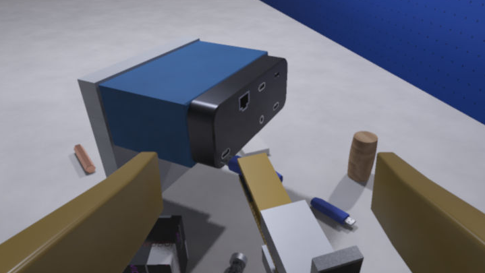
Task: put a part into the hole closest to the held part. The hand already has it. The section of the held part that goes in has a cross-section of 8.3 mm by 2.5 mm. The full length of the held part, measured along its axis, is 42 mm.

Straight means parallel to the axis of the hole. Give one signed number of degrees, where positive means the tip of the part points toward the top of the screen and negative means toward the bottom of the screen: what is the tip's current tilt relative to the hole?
6
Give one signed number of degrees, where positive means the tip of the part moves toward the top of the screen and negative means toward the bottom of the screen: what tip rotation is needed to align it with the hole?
-6
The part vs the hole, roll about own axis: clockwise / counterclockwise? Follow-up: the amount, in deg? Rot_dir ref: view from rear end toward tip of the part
Hard to tell from this view: probably between 24° clockwise and 13° counterclockwise. A closer look or another angle would help.
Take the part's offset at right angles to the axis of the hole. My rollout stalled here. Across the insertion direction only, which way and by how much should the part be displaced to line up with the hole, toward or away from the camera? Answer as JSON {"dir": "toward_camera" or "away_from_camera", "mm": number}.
{"dir": "away_from_camera", "mm": 4.9}
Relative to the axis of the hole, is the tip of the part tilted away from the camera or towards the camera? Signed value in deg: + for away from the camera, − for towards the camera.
+8
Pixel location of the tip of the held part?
(224, 158)
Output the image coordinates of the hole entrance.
(225, 153)
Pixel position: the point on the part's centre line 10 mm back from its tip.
(236, 164)
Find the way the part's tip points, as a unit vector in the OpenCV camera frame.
[-0.82, -0.33, 0.46]
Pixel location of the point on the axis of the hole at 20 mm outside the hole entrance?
(253, 160)
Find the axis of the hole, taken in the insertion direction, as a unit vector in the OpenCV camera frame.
[-0.91, -0.25, 0.34]
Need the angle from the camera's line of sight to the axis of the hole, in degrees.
63
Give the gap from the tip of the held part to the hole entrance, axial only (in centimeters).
0.27
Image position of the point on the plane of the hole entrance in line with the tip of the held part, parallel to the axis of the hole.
(220, 157)
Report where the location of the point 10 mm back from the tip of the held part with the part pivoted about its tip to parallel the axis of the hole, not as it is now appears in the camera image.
(238, 162)
